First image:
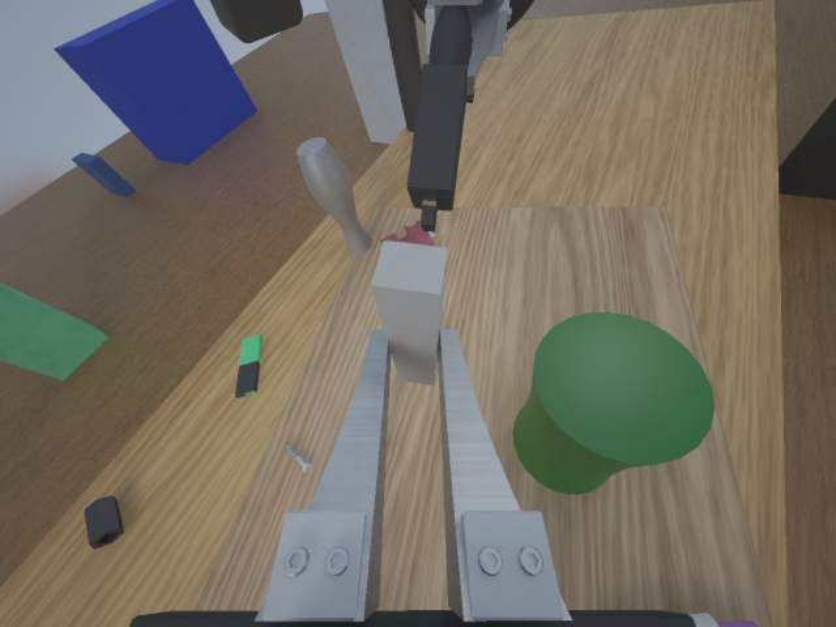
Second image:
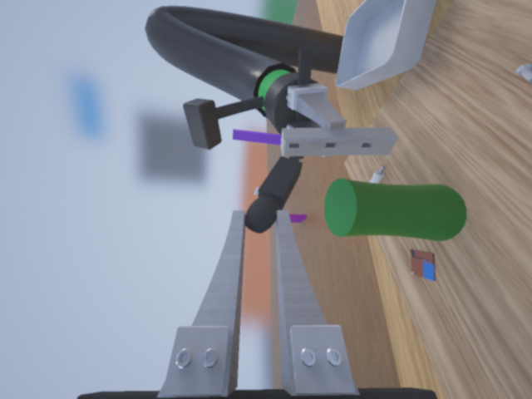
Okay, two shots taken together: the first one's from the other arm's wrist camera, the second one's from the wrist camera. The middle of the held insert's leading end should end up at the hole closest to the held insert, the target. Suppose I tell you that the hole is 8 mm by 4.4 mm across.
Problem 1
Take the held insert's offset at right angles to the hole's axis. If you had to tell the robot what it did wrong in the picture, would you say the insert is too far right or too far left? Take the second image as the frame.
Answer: I'd say it's too far left.
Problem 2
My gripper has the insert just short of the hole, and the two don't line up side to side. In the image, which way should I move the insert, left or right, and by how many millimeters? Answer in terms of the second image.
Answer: Right, 2 mm
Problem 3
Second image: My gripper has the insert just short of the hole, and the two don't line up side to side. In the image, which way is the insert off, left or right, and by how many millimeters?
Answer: Left, 2 mm
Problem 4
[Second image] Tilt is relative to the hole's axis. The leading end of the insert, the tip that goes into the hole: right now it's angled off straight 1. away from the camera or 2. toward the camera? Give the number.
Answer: 1
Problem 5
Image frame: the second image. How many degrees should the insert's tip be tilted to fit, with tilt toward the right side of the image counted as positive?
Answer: -25°
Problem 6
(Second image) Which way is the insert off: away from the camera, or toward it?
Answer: away
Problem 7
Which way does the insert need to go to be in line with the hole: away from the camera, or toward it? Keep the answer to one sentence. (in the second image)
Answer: It needs to go toward the camera.
